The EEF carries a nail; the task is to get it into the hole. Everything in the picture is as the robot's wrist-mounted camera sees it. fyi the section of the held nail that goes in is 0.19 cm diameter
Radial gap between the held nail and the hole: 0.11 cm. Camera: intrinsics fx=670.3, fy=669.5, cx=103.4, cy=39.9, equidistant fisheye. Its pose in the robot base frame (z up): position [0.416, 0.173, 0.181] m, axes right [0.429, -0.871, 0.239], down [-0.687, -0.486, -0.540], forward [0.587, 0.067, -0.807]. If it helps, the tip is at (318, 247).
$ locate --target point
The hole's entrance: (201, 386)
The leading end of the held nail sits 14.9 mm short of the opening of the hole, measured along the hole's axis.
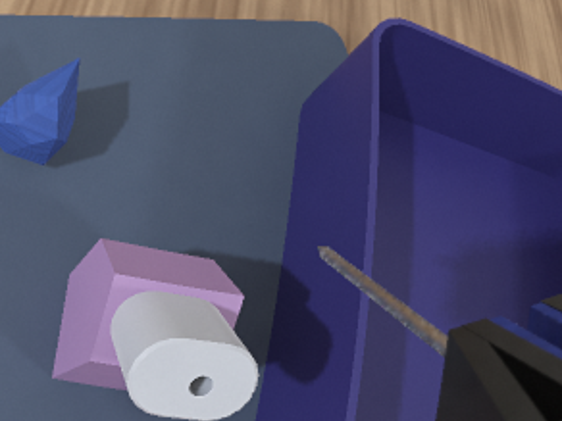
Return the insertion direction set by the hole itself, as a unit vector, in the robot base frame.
[0.54, 0.17, -0.82]

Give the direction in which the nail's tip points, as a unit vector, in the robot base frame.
[0.56, 0.13, -0.82]

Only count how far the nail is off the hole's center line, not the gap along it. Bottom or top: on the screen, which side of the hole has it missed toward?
top

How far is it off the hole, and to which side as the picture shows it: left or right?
12 mm to the right

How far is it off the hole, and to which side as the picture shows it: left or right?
12 mm to the right

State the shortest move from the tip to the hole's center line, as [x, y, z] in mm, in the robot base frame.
[-26.5, -3.8, -18.1]

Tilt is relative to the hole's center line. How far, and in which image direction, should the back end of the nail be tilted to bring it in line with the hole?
2.6° to the right

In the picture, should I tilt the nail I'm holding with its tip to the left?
Yes
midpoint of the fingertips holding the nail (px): (503, 375)
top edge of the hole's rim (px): (202, 376)
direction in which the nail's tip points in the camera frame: [-0.07, -0.01, 1.00]
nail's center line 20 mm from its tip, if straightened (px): (386, 294)
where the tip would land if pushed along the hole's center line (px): (280, 220)
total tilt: 2.6 deg
